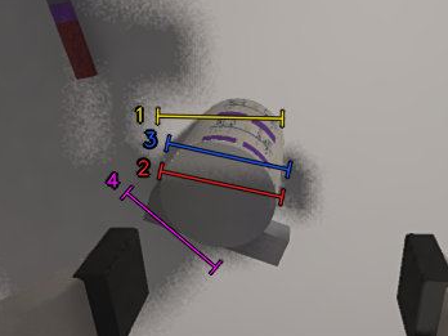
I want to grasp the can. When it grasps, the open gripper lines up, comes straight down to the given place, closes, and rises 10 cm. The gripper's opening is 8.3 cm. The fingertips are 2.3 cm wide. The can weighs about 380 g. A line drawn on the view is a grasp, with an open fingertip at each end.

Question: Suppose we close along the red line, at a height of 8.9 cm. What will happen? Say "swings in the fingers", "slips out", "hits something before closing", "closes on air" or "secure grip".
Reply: secure grip
